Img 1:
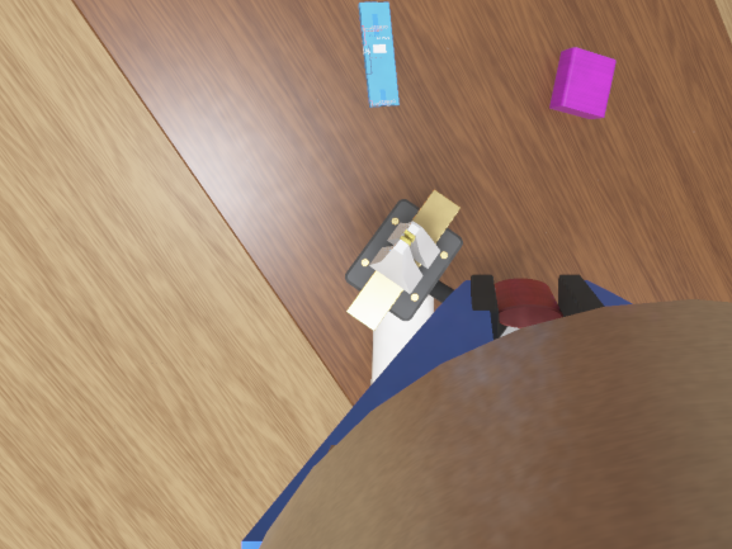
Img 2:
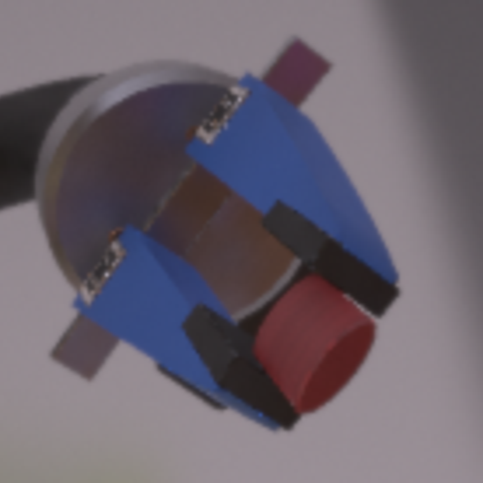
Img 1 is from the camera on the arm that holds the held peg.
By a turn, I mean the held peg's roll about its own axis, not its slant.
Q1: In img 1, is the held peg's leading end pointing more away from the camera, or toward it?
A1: away
